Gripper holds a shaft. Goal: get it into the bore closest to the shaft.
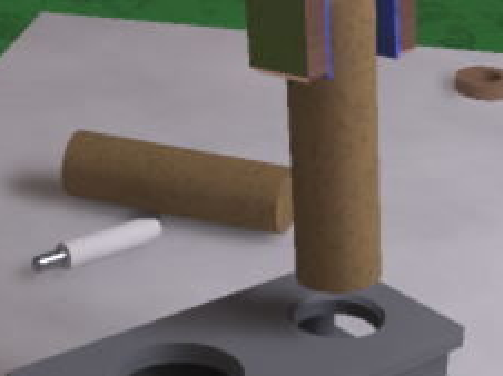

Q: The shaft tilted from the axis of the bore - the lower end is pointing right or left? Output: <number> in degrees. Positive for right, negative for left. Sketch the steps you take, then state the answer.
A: Lower end at (338, 274)
50 mm back along its center line: (332, 102)
If it were straight, that would be at (348, 104)
The difference has a component of 15.7 px left
At about 3.81 px/mm, that's 15.7 / 3.81 = 4.1 mm
Its top leans asin(4.1 / 50) = 5° that way, so its lower end points right
Final answer: 5

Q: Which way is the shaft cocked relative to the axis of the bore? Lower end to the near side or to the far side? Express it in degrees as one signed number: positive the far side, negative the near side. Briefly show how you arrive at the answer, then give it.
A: Lower end at (338, 274)
50 mm back along its center line: (332, 102)
If it were straight, that would be at (348, 104)
The difference has a component of 1.1 px to the far side
At about 1.36 px/mm, that's 1.1 / 1.36 = 0.8 mm
Its top leans asin(0.8 / 50) = 1° that way, so its lower end points to the near side
Final answer: -1

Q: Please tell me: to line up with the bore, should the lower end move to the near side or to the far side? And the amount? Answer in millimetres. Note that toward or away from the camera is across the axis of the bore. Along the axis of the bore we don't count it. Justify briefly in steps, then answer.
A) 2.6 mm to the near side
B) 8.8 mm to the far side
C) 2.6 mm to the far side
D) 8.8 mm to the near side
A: Lower end at (338, 274), bore at (336, 314)
Gap along the axis ≈ 14.0 mm
Pushed straight in, it lands at (336, 318)
Its miss has a component of 4.3 px to the near side
Scale that way ≈ 1.68 px/mm
Offset = 4.3 / 1.68 = 2.6 mm
Final answer: C
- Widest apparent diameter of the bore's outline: 86 px
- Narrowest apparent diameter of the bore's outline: 40 px
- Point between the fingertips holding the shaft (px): (334, 63)
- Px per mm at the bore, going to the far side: 1.7
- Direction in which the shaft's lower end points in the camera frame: [0.02, 0.90, 0.43]
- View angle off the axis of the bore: 62 degrees
